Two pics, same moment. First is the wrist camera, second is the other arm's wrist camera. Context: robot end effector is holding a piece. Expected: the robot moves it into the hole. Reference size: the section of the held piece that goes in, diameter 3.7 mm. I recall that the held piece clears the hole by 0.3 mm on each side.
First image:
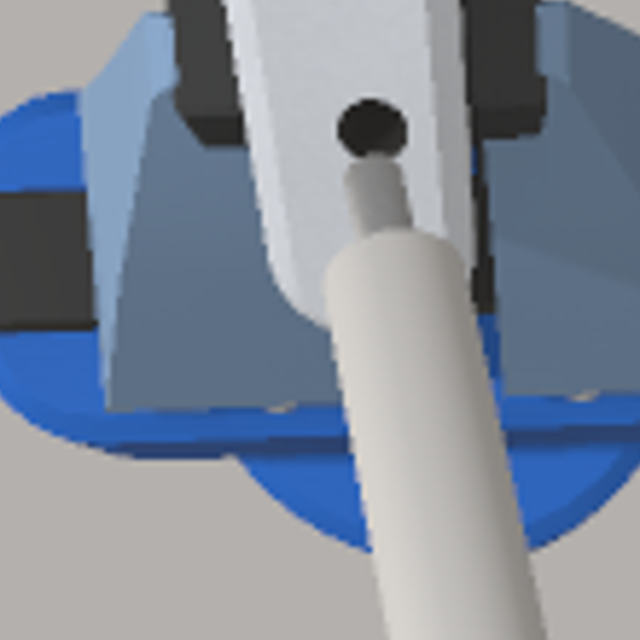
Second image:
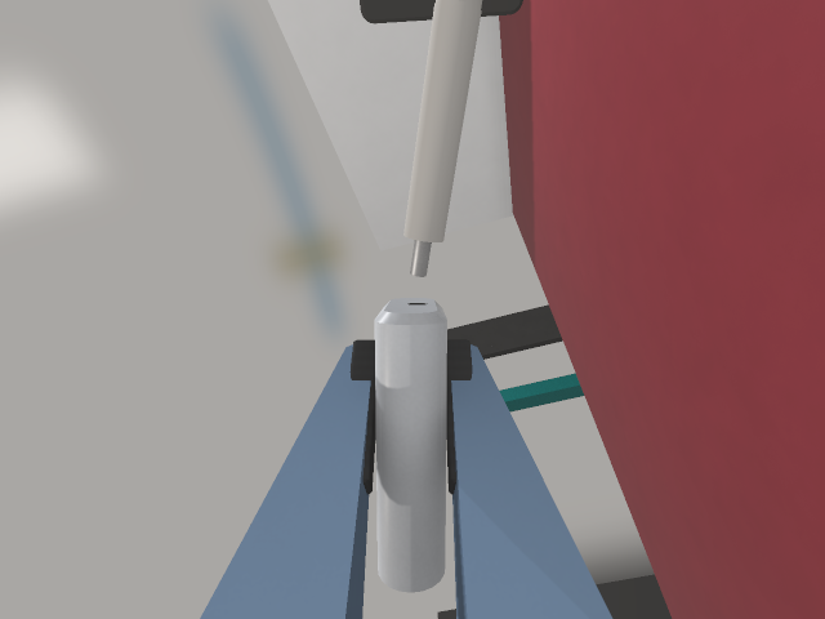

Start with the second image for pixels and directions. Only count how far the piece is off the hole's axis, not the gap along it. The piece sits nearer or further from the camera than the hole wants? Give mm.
Further, 1 mm.

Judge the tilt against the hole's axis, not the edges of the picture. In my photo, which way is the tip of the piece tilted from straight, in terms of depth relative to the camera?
Away from the camera

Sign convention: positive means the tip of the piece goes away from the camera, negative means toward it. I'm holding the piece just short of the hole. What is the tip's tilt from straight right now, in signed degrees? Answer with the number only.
13

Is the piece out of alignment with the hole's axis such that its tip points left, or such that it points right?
Left
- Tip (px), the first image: (373, 175)
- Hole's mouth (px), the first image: (373, 131)
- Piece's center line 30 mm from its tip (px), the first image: (456, 581)
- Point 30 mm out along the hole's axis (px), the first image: (368, 448)
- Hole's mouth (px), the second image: (417, 304)
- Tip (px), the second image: (418, 274)
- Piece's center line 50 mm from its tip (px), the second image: (456, 15)
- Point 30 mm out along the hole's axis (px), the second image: (417, 164)
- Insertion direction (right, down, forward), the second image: [0.00, 0.99, 0.12]
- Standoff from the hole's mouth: 6 mm
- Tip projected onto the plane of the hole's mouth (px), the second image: (418, 303)
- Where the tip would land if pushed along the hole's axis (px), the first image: (373, 114)
